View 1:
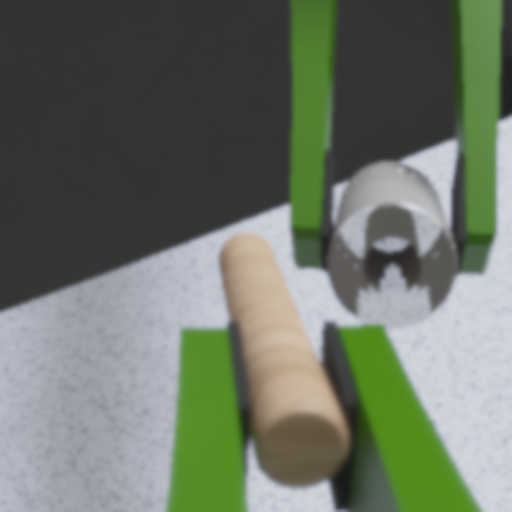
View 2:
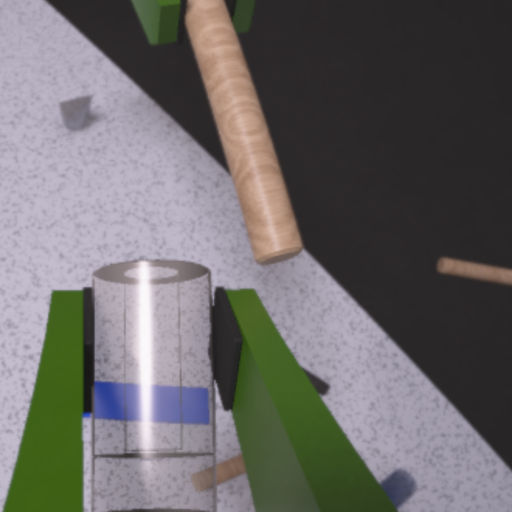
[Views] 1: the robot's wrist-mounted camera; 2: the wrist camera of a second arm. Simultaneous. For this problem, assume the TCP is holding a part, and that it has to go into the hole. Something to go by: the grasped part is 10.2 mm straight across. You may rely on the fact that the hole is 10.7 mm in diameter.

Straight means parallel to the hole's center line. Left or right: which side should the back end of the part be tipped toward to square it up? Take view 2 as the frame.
Right
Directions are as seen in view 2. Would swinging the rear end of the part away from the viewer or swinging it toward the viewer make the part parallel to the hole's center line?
Away
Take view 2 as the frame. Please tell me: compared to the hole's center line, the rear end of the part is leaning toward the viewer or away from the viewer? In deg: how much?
Toward, 2°
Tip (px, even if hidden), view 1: (245, 258)
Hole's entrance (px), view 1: (392, 267)
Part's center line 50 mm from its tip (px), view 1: (273, 351)
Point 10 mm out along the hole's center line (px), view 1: (392, 282)
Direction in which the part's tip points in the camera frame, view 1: [0.01, -0.16, 0.99]
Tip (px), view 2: (280, 258)
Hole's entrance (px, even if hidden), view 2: (151, 273)
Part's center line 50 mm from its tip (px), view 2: (215, 44)
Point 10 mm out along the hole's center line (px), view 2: (149, 224)
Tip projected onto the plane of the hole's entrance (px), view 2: (281, 270)
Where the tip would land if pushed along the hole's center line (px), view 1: (247, 255)
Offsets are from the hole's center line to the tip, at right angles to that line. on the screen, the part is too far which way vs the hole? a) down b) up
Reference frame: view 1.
b
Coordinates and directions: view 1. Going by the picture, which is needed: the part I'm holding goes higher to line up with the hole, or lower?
lower
